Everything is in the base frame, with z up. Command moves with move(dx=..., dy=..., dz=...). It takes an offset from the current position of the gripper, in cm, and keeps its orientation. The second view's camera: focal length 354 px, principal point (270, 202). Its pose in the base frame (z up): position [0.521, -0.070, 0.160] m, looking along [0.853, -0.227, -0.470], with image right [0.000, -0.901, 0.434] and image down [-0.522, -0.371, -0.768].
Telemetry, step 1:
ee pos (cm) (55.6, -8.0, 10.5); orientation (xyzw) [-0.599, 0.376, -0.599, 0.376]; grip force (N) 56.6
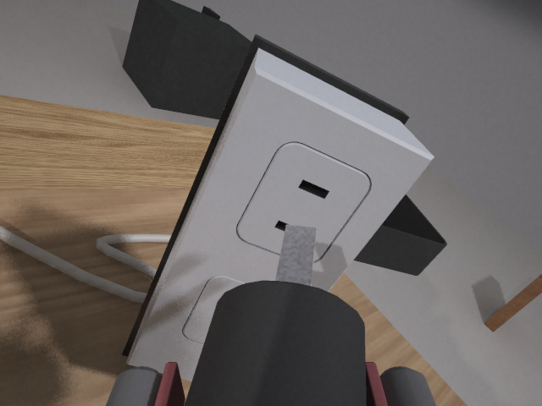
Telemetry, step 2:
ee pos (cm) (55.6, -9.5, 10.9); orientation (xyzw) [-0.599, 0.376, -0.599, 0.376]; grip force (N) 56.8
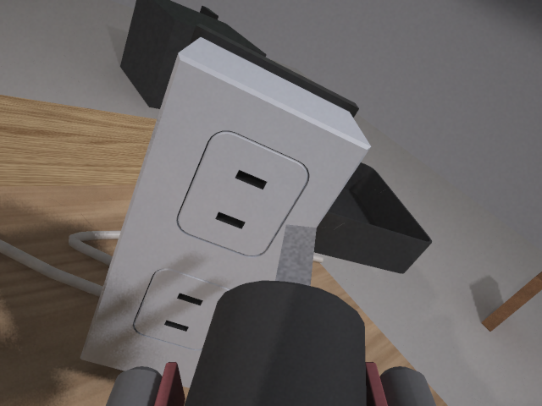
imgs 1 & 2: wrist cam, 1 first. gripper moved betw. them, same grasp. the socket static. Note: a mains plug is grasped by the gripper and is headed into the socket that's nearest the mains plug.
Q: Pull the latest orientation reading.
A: [-0.599, 0.376, -0.599, 0.376]
